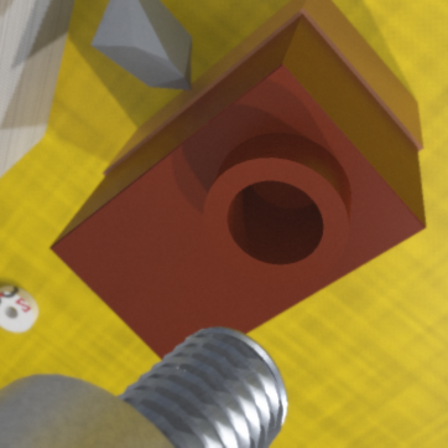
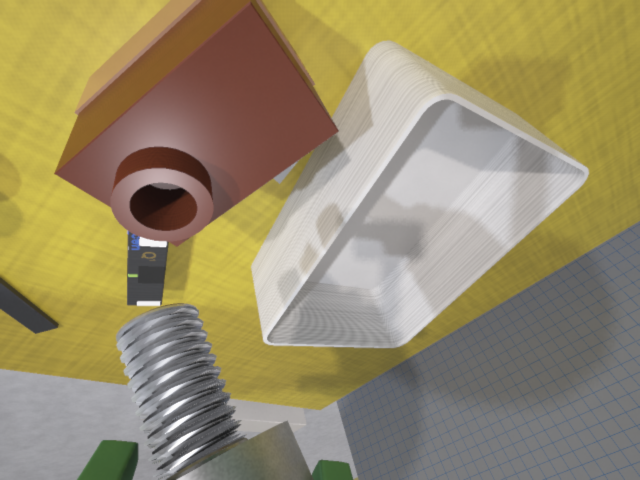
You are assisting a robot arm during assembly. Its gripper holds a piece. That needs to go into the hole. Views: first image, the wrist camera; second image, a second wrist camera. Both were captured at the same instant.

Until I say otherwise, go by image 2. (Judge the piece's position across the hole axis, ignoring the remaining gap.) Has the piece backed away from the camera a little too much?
No
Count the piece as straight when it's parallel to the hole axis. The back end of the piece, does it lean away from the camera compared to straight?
Yes
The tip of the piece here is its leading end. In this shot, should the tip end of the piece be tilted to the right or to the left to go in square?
It should be tilted to the right.
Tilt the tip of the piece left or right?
Right
